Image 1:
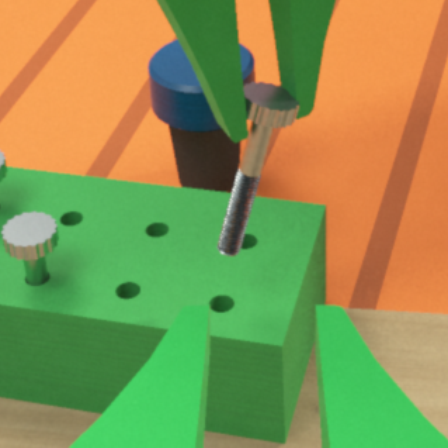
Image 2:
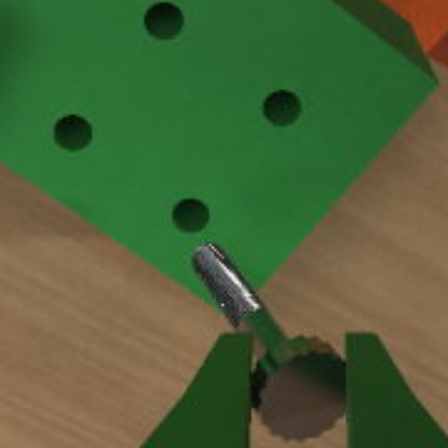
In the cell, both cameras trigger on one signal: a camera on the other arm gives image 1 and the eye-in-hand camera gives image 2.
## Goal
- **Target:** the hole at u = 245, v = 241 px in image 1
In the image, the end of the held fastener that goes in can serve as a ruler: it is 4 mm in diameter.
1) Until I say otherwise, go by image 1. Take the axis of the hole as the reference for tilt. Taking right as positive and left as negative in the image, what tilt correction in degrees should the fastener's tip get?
16°
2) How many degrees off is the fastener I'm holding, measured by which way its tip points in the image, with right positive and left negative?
-16°
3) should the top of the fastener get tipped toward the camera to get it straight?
yes
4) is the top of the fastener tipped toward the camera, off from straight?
no
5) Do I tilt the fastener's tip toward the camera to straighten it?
No.
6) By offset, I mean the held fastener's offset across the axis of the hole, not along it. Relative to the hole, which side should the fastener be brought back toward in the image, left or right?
Right
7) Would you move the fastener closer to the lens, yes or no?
No
